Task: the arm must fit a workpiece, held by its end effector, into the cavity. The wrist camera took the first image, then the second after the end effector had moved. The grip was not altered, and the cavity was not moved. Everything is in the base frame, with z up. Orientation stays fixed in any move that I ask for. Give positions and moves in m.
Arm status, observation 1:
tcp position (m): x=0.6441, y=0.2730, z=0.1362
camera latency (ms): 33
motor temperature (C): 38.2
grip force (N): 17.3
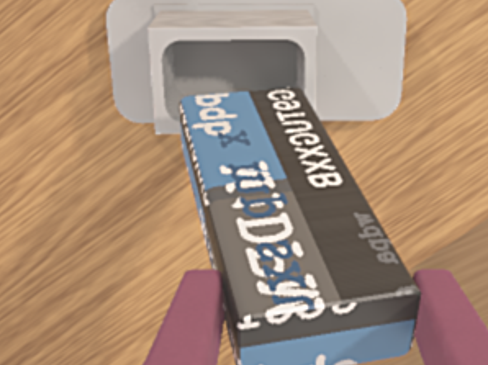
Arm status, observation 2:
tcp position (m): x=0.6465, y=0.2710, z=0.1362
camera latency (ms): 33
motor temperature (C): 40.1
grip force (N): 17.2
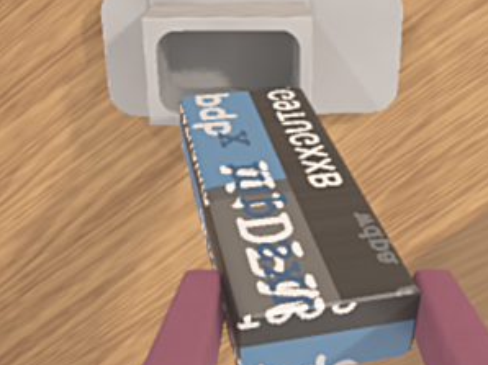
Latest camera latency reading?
33 ms
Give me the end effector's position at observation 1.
x=0.6441, y=0.2730, z=0.1362
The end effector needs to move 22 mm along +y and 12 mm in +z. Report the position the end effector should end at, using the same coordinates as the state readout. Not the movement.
x=0.6465, y=0.2930, z=0.1482
